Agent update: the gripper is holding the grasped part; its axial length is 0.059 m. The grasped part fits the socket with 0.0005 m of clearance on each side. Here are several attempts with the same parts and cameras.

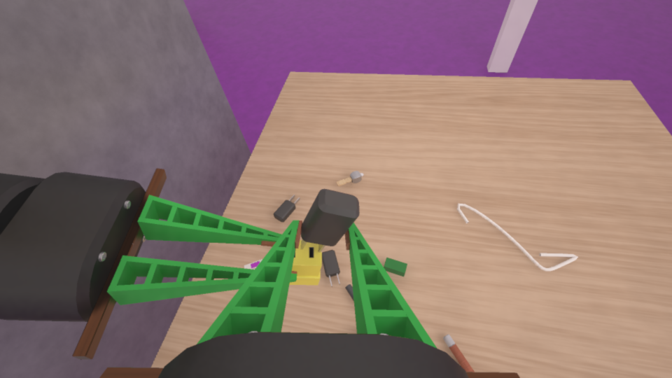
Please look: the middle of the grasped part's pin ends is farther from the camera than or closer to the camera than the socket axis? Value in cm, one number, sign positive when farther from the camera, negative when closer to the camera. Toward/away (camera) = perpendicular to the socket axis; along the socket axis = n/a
0.4
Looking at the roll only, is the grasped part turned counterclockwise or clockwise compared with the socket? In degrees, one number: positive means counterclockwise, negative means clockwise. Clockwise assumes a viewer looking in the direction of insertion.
-2.8
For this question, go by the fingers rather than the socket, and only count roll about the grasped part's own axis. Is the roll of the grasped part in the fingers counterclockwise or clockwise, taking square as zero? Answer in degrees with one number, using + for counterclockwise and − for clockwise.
0.0
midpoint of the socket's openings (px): (302,252)
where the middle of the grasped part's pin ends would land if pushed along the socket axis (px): (310,248)

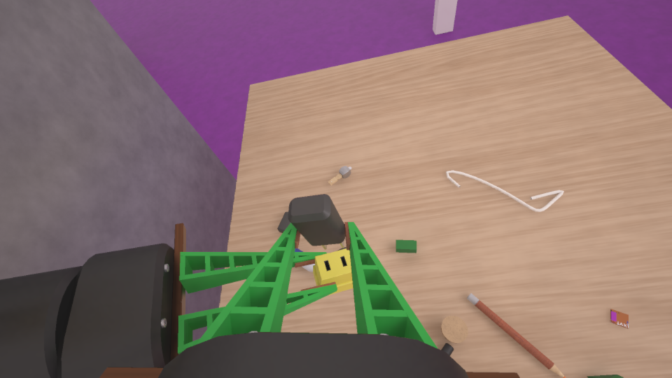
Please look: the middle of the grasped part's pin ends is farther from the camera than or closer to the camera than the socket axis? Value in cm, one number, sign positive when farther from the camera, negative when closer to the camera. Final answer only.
0.6
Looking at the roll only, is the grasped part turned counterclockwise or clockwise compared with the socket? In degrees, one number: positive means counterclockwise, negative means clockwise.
-17.1
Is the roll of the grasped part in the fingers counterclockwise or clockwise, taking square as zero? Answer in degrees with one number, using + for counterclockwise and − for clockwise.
1.0
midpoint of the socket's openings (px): (335,263)
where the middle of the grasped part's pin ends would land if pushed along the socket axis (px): (333,256)

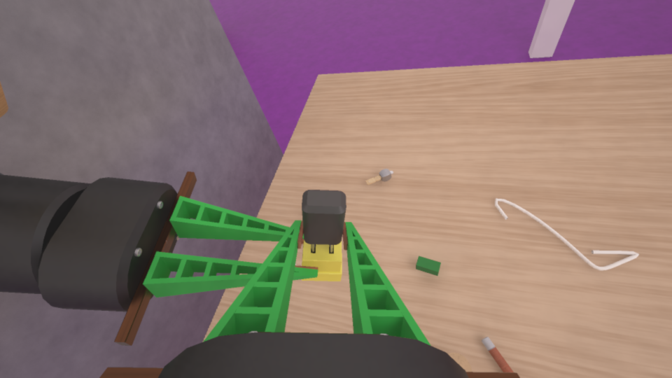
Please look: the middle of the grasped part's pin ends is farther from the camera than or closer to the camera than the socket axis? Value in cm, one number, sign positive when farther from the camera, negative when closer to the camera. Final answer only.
0.0
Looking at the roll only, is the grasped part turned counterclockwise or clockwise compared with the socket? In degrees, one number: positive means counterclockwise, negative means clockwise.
0.0
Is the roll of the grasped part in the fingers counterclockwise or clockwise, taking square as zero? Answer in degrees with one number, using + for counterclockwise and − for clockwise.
0.0
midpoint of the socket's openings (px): (322,248)
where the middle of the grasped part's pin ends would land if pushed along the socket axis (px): (322,248)

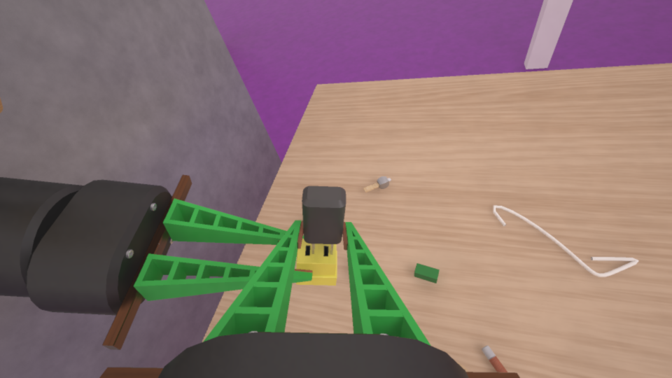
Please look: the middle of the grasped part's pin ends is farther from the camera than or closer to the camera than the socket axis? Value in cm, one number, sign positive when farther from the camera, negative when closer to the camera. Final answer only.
0.0
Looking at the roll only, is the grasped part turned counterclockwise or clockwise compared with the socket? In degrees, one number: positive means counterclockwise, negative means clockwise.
0.0
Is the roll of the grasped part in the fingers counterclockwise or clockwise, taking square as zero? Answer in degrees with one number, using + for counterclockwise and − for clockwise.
0.0
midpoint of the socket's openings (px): (316,250)
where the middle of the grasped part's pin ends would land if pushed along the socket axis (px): (322,250)
